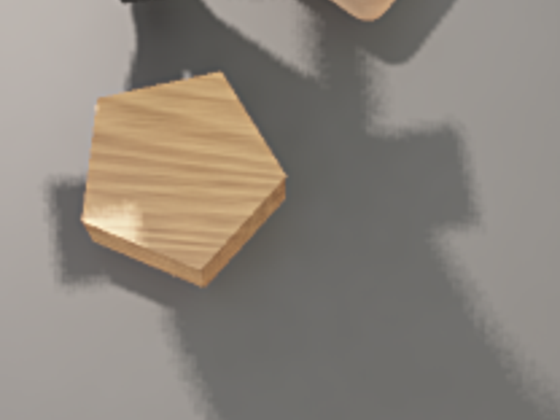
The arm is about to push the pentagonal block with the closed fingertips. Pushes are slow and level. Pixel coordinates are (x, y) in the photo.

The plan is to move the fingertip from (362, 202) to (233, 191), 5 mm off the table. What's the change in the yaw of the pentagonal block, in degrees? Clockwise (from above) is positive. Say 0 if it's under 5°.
0
